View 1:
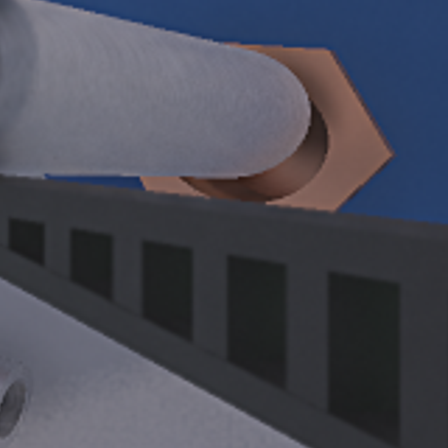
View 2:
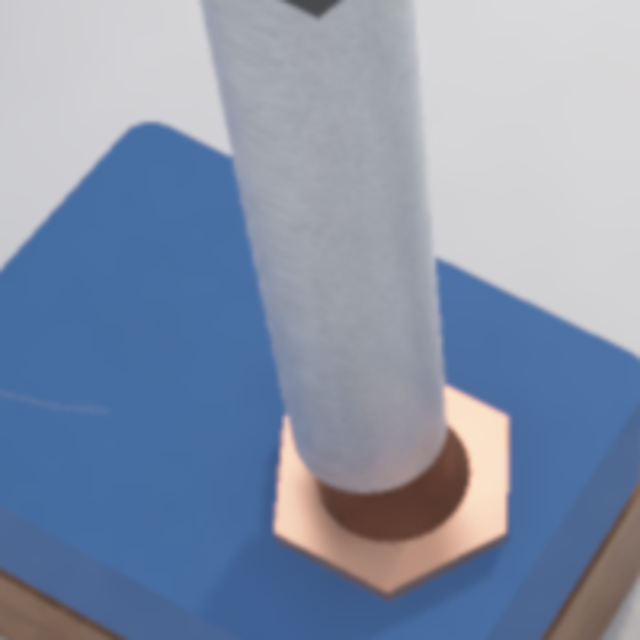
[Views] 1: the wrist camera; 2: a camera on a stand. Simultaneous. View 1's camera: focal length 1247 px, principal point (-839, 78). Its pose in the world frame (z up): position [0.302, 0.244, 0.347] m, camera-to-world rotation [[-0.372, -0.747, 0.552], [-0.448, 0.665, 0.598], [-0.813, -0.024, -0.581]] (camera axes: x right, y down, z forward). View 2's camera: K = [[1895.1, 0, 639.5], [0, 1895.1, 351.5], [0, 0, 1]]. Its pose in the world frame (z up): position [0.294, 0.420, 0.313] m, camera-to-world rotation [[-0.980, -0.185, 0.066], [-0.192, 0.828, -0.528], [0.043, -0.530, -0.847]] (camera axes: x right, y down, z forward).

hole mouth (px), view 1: (241, 138)
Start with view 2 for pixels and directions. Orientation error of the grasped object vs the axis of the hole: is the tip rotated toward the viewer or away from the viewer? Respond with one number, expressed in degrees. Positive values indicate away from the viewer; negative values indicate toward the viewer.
-2
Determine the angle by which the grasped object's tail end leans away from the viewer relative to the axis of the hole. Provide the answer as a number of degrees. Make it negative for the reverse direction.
2
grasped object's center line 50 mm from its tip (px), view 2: (337, 204)
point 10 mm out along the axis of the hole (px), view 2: (388, 439)
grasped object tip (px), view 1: (223, 112)
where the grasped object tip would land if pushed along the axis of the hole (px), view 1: (238, 112)
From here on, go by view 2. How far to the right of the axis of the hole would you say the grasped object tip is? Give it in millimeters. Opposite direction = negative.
-2.4
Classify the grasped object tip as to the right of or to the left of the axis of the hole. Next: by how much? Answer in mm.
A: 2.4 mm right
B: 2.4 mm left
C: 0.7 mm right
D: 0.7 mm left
B
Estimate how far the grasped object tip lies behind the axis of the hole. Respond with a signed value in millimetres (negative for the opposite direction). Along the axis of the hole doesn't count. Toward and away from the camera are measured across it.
3.8
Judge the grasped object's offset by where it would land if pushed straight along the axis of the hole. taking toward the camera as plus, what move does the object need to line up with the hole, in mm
+3.8 mm
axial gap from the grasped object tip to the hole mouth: 8.2 mm
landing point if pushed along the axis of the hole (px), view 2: (373, 452)
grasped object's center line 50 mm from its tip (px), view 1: (123, 99)
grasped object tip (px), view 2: (369, 424)
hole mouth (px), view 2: (393, 473)
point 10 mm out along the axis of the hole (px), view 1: (223, 139)
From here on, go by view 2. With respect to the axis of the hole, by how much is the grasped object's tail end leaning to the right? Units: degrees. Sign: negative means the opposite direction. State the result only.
0
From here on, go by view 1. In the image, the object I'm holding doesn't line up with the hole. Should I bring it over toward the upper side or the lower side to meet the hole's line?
lower
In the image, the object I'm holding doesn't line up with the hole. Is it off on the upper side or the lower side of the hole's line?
upper
